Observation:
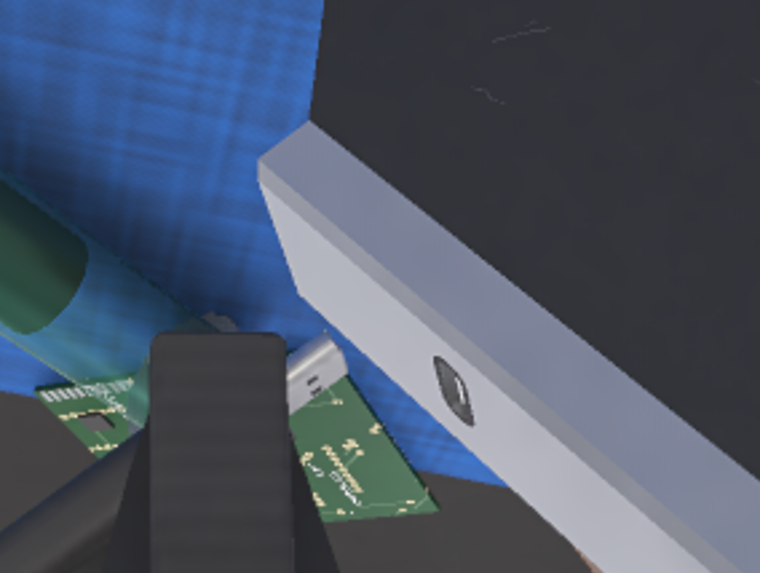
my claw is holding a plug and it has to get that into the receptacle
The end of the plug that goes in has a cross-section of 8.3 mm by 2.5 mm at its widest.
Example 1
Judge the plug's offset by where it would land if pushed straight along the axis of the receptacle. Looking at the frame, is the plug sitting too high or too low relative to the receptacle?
Too high

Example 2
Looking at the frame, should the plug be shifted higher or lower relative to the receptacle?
Lower

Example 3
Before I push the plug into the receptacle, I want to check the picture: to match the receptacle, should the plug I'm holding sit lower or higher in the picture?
lower

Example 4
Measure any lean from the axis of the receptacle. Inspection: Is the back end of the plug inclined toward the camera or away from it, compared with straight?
The back end is inclined 9° away from the camera.

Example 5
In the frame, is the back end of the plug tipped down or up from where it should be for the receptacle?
up

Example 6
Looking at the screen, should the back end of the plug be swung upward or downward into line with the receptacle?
downward

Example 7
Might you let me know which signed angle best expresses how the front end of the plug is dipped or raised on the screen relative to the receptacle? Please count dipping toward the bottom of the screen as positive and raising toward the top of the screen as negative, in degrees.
+3°

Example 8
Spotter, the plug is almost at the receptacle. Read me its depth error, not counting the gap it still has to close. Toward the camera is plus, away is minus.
+22.2 mm

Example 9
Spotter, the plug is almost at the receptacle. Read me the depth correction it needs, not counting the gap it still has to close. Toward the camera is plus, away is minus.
-22.2 mm
